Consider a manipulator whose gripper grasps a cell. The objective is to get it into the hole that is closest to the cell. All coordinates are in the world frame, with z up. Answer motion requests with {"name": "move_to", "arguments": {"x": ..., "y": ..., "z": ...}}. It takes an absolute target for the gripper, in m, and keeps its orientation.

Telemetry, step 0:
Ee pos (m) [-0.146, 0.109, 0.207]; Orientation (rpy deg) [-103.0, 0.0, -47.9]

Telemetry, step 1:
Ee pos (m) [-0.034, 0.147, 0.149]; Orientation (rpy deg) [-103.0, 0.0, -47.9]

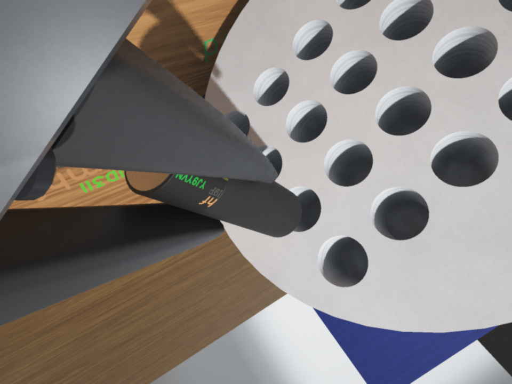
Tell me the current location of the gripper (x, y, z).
[-0.034, 0.147, 0.149]

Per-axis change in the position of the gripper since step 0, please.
[0.112, 0.038, -0.058]

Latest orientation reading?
[-103.0, 0.0, -47.9]
